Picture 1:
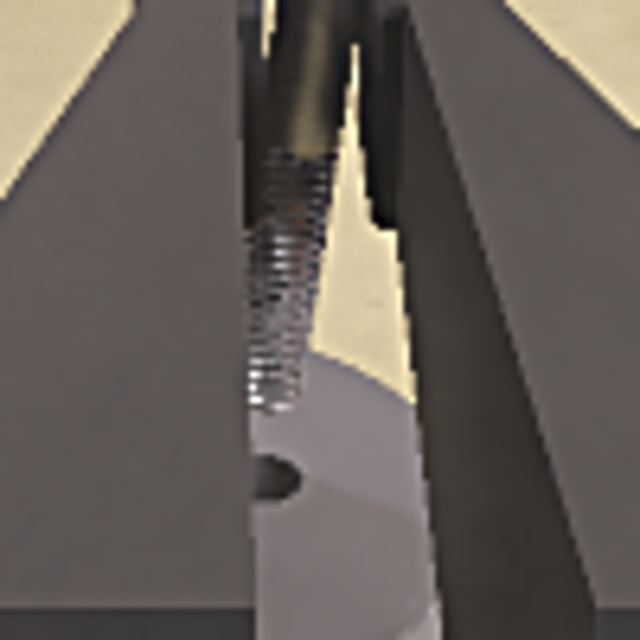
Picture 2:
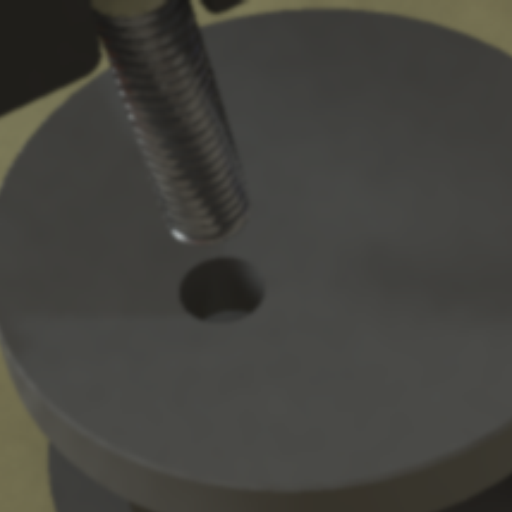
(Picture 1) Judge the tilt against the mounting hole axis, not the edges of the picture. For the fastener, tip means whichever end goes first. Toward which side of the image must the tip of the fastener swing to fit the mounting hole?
Right
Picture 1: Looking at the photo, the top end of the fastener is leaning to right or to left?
right
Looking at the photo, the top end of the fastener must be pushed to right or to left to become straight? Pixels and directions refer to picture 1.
left
